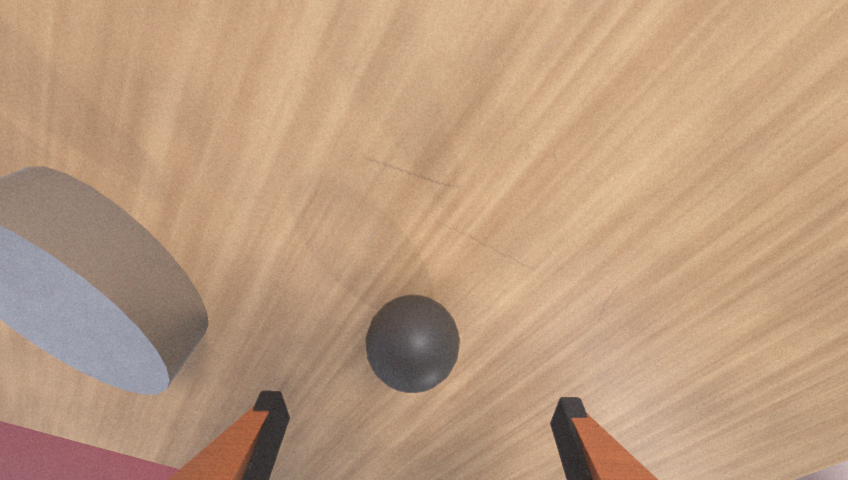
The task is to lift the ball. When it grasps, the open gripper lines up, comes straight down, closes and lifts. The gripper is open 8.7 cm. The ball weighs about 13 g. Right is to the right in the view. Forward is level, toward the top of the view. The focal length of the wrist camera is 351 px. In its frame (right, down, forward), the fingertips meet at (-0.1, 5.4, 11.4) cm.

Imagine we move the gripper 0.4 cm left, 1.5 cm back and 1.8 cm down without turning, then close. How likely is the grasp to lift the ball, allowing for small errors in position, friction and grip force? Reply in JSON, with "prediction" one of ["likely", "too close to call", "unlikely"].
{"prediction": "unlikely"}
